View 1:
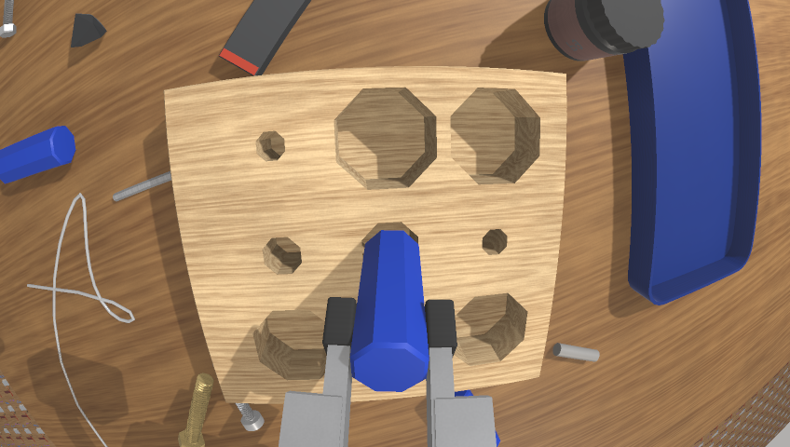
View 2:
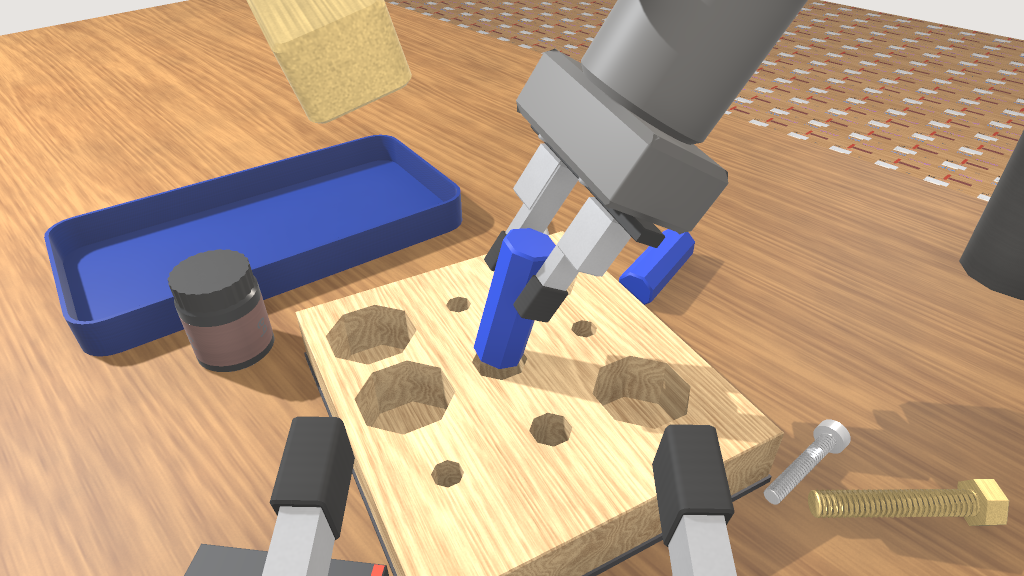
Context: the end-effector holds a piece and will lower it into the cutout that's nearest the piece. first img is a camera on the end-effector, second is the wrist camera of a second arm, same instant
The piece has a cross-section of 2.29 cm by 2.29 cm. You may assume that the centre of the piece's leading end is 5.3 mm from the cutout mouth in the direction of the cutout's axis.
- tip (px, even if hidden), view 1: (391, 252)
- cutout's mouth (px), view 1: (390, 249)
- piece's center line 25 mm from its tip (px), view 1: (391, 287)
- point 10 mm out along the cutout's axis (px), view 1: (392, 257)
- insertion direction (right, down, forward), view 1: [-0.10, -0.27, 0.96]
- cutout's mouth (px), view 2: (499, 360)
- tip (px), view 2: (498, 352)
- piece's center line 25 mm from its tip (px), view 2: (509, 314)
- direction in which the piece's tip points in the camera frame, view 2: [-0.23, 0.77, 0.60]
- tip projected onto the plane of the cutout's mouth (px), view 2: (498, 360)
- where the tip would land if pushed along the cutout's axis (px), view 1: (390, 248)

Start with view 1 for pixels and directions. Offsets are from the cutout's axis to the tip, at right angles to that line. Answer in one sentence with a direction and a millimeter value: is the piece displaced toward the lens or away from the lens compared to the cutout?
It is displaced 1 mm toward the lens.

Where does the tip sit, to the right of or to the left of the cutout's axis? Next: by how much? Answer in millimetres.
0 mm

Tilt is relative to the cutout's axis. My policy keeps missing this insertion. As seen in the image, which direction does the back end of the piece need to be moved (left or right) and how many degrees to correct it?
Right, 9 degrees

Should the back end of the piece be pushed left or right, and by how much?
Right, 9°

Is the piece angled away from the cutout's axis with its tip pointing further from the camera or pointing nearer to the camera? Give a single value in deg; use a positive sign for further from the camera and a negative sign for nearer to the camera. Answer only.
-11

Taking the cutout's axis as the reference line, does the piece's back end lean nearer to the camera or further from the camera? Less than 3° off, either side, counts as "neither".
further

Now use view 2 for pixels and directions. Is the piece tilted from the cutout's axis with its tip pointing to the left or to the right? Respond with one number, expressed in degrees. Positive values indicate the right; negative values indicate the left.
-14

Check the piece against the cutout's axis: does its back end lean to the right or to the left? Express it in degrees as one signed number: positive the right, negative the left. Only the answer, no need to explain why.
14
